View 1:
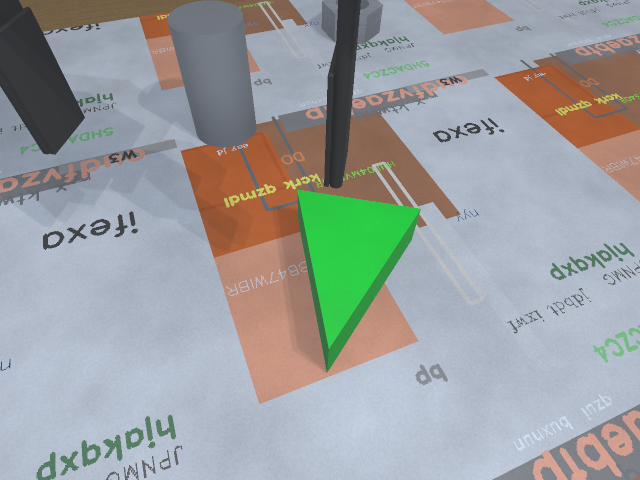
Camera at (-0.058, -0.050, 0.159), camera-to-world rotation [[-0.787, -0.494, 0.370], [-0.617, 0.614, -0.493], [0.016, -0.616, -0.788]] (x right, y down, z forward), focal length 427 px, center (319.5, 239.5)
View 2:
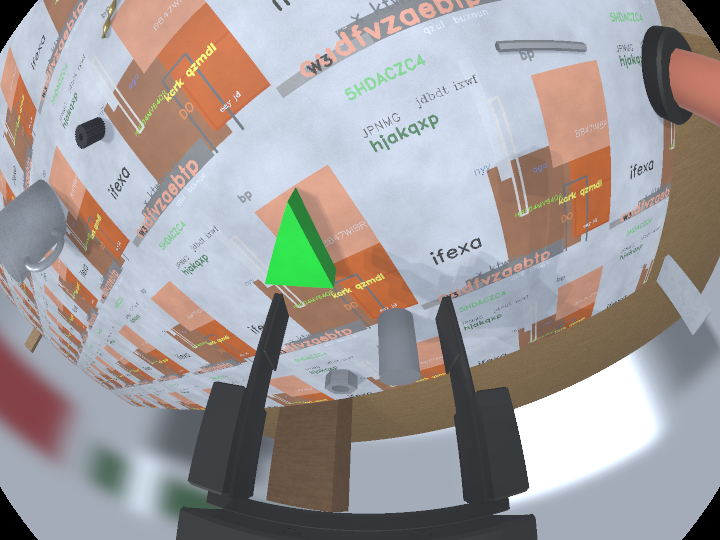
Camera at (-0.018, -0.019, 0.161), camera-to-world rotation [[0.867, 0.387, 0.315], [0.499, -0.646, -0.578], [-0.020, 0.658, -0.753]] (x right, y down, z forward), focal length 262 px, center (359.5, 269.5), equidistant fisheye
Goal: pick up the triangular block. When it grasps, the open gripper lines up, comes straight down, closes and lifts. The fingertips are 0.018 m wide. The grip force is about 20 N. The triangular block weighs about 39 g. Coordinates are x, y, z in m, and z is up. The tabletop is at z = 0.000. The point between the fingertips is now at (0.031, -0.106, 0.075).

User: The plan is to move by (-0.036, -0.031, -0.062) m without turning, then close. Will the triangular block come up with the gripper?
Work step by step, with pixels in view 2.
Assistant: Open fingertips: (248, 248) and (352, 249)
Their height above the table: 0.013 m
Way in: clear.
The fingers overlap it by 0.009 m from their tips.
Width at the pads: 0.039 m
Once gripped, the pads press on it about 20° from head-on.
Weight: about 39 g
Center of mass: (297, 252), 0.005 m horizontally from the middle of where it's gripped
The pads can hold that.
Answer: Yes.
